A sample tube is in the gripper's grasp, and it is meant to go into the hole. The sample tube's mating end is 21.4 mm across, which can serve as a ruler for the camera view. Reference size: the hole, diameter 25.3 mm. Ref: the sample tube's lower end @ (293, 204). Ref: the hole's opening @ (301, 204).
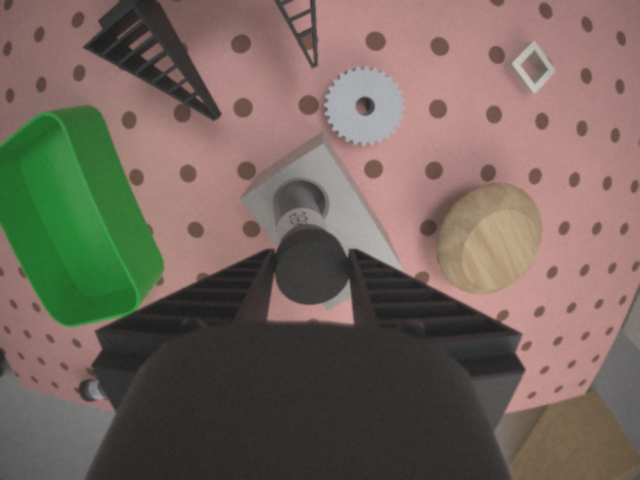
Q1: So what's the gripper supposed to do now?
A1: Swing the sample tube's back end 10 degrees left, pivoting on its tip. Shift the sample tube 3.7 mm right. Then guide it straight in.
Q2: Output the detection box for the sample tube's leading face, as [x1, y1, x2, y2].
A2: [274, 186, 312, 222]
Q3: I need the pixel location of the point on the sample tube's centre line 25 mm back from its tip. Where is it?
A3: (299, 223)
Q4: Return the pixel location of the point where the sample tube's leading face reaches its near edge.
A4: (297, 187)
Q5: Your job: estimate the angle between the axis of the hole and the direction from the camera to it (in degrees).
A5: 19
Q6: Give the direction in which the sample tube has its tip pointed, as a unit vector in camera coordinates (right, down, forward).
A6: [-0.16, -0.43, 0.89]
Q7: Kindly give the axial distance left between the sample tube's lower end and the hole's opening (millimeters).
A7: 1.8
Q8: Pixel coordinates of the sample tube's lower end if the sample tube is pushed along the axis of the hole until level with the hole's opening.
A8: (293, 203)
